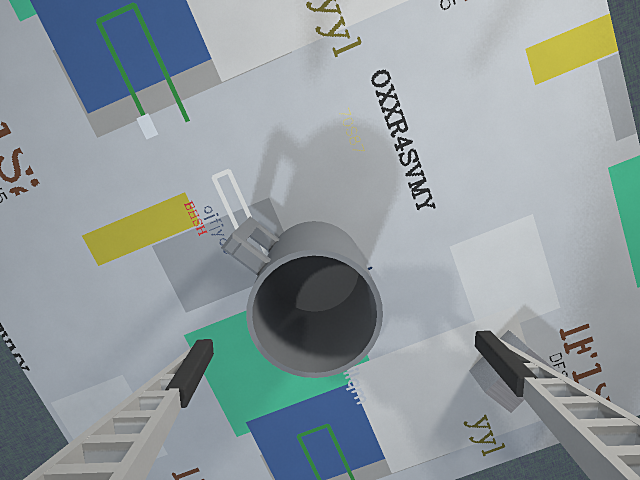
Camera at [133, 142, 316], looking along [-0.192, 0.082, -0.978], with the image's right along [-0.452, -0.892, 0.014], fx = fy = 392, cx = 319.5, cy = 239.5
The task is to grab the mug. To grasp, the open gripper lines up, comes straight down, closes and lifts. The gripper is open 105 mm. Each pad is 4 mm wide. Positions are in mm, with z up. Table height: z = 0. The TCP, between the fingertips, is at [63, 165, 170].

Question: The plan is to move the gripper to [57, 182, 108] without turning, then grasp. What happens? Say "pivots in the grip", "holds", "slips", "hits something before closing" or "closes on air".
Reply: closes on air

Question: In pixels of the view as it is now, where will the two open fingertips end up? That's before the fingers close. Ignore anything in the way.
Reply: [220, 314] and [406, 309]
